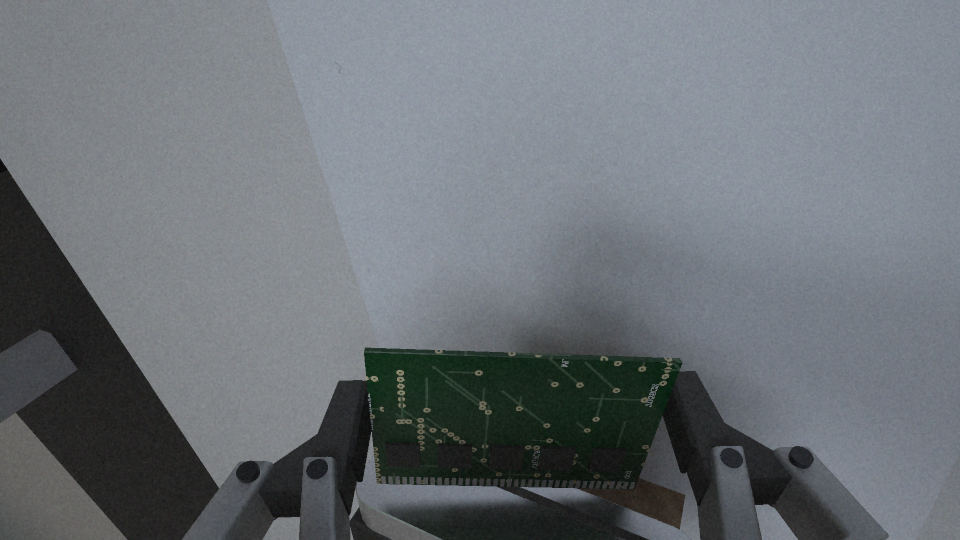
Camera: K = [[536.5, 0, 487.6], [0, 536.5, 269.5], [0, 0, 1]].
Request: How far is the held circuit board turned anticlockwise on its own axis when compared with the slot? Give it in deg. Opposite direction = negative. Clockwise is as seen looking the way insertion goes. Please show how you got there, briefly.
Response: Across its leading end, its midline runs from [382, 482] to [628, 487]
Matched to the slot, that would run from [400, 438] to [628, 537]
So it's rolled about 25° anticlockwise
=> +25

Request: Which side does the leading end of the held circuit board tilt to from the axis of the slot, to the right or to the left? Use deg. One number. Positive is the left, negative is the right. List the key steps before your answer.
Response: Leading end at [506, 484]
50 mm back along its center line: [524, 362]
If it were straight, that would be at [512, 364]
The difference has a component of 10.9 px to the right
At about 4.22 px/mm, that's 10.9 / 4.22 = 2.6 mm
Its back end leans asin(2.6 / 50) = 3° that way, so its leading end points to the left
=> +3

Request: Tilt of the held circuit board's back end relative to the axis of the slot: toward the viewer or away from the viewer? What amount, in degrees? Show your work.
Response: Leading end at [506, 484]
50 mm back along its center line: [524, 362]
If it were straight, that would be at [512, 364]
The difference has a component of 3.7 px away from the viewer
At about 3.08 px/mm, that's 3.7 / 3.08 = 1.2 mm
Its back end leans asin(1.2 / 50) = 1° that way, so its leading end points toward the viewer
=> away, 1 deg
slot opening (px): [541, 500]
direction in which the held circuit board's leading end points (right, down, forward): [-0.06, 0.81, 0.58]
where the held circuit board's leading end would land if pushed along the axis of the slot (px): [506, 494]
